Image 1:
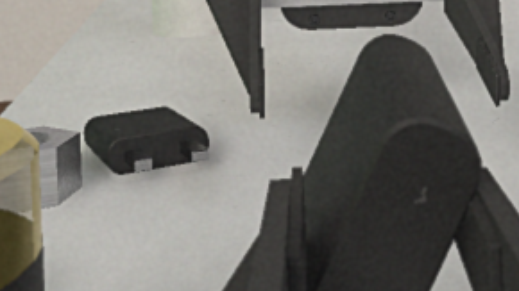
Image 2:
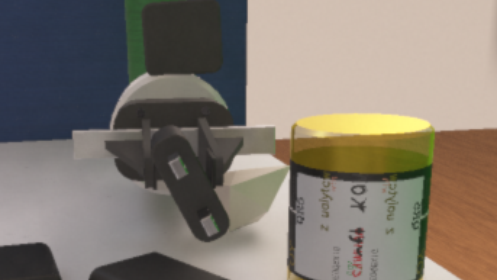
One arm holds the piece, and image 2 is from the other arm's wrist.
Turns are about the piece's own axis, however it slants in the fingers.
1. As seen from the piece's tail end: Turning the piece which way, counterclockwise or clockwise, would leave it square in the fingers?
counterclockwise
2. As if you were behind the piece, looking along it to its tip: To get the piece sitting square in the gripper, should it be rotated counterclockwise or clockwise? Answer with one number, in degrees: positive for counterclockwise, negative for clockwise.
27
